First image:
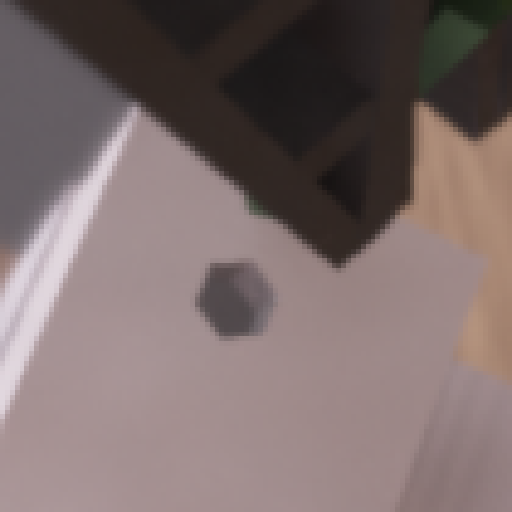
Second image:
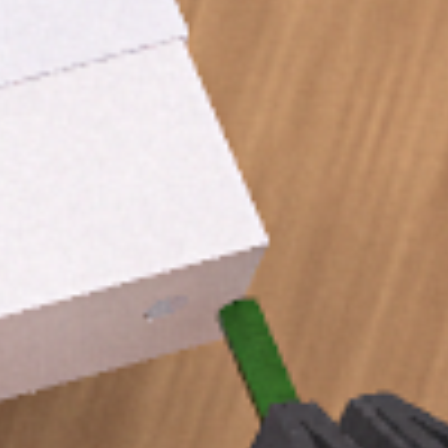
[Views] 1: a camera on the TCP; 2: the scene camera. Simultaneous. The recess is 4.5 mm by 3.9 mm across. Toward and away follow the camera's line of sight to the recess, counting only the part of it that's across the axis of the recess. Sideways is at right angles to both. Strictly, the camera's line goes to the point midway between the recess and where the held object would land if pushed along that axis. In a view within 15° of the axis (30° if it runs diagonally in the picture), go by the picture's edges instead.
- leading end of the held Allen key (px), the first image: (273, 188)
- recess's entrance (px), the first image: (236, 299)
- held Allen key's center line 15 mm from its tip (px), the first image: (355, 105)
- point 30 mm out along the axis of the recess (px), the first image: (421, 142)
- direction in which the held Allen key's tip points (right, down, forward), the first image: [-0.27, 0.21, 0.94]
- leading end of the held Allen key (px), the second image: (235, 306)
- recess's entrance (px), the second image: (165, 307)
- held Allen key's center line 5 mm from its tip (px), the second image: (256, 356)
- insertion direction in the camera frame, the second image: [-0.28, -0.88, 0.39]
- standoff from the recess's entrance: 2.0 mm
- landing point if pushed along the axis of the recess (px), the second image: (227, 287)
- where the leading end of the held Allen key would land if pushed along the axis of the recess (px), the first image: (264, 197)

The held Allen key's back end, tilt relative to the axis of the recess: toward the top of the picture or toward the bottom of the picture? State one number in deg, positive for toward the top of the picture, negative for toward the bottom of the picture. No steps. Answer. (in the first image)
-0.1

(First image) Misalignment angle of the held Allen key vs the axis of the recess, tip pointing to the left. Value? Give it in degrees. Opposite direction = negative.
-0.5

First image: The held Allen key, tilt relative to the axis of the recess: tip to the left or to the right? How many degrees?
0.5 degrees right

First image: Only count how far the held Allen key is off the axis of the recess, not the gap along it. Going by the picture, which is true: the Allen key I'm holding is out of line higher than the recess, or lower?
higher

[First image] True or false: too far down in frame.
False

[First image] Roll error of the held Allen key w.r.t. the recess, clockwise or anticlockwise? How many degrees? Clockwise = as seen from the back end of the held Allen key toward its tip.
22.4 degrees clockwise
